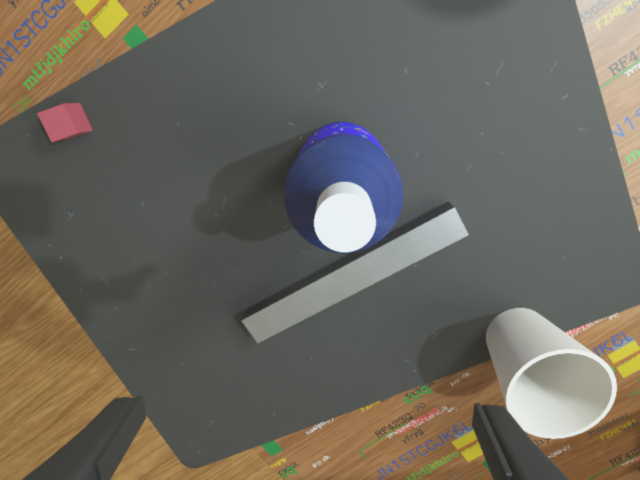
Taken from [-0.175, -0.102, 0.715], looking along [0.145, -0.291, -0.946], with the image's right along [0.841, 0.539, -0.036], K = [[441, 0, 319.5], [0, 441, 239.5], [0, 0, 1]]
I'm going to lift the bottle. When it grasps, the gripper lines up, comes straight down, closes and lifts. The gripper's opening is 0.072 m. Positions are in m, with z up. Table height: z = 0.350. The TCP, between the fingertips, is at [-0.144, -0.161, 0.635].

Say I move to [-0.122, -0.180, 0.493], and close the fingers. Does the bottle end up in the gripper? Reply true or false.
false

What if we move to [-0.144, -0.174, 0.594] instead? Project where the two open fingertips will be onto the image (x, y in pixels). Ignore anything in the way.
[180, 346] and [407, 350]

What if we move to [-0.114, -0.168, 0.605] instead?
[265, 399] and [506, 404]

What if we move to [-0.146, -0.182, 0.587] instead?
[174, 349] and [386, 353]
